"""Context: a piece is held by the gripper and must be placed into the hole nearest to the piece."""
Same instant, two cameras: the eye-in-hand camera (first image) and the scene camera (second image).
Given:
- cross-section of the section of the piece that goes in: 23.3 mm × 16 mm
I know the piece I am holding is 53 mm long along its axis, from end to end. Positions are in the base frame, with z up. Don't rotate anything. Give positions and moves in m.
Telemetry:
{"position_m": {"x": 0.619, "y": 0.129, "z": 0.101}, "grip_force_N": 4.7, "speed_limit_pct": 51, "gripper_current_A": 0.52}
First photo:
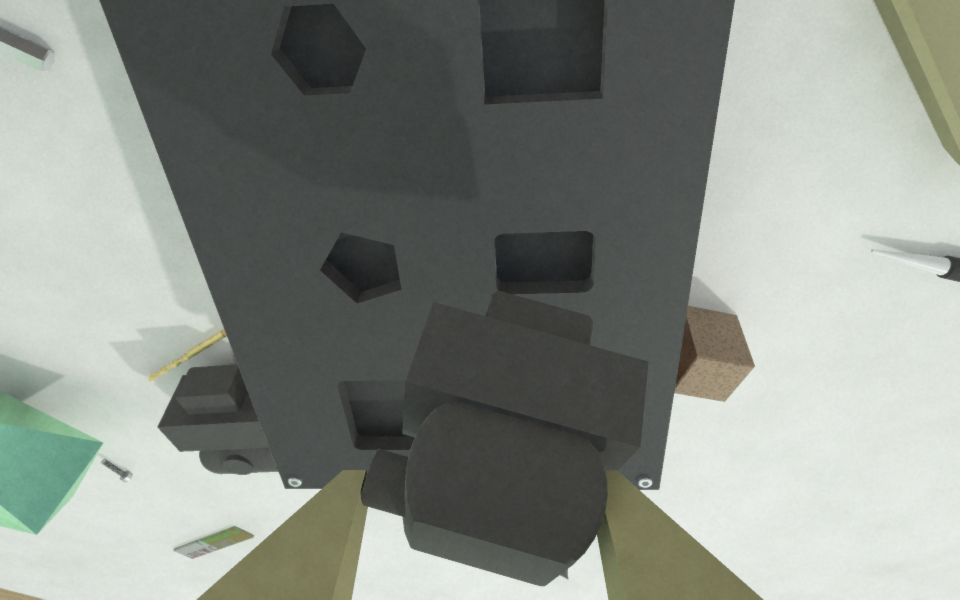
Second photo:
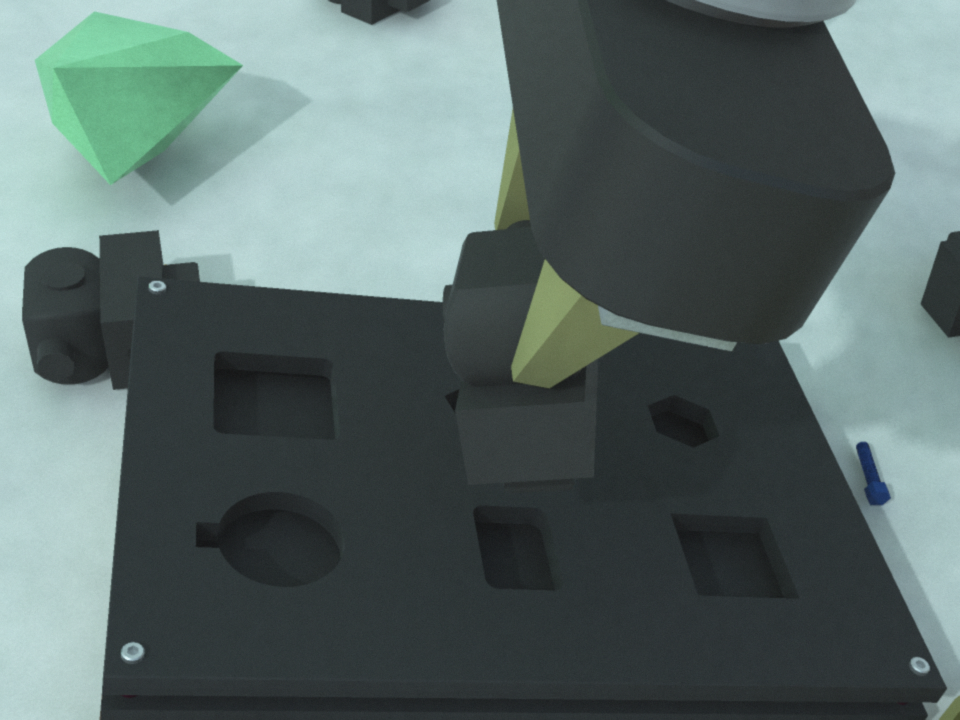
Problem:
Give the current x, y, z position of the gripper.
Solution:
{"x": 0.619, "y": 0.129, "z": 0.101}
